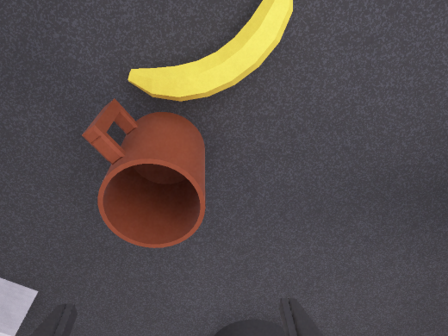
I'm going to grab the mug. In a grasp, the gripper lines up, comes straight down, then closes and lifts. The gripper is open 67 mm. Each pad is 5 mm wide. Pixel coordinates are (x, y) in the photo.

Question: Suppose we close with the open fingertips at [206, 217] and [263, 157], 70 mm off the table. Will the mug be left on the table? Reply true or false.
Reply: true
